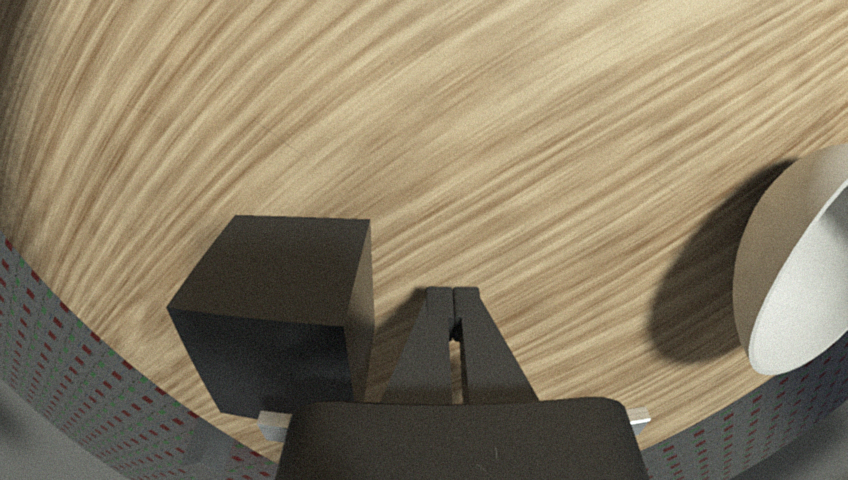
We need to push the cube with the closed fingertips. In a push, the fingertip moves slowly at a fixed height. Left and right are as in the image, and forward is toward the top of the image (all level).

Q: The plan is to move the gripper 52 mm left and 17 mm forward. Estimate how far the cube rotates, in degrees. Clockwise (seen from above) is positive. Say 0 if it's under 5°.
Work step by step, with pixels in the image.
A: The push goes from (451, 299) to (325, 265).
In the image, it goes mostly left.
The center of mass is at (289, 320). Projected to the push's height, it's at (300, 292).
The push's line passes above the center of mass.
Pushing left, above the center of mass, turns it counterclockwise.
Answer: -13

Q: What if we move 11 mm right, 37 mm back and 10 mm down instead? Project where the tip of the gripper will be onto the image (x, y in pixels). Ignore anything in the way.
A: (469, 340)

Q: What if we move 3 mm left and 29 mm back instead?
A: (441, 345)

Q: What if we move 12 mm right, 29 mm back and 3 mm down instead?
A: (473, 340)

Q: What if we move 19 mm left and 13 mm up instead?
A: (404, 319)
